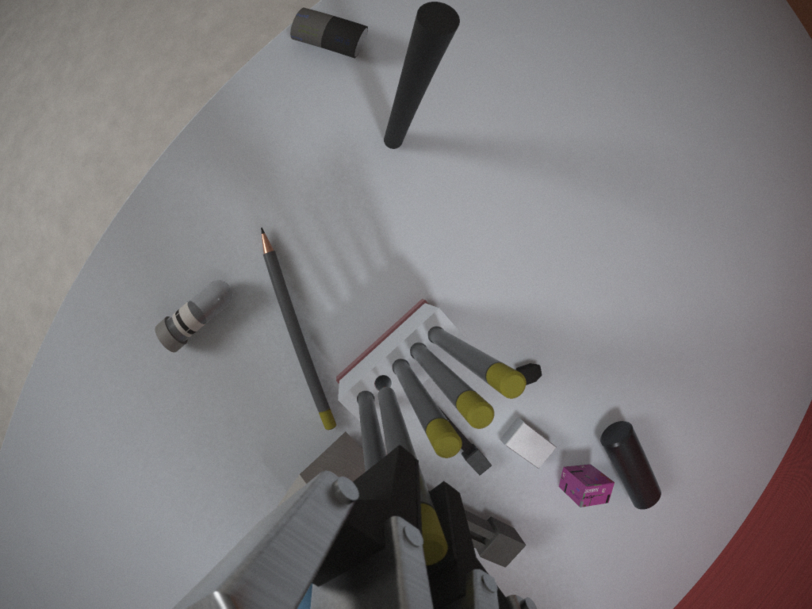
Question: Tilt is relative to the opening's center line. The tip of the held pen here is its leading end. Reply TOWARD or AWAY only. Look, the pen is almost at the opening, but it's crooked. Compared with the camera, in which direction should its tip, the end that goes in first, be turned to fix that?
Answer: TOWARD
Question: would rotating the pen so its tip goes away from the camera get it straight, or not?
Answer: no
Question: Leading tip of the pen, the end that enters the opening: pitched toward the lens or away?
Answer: Away
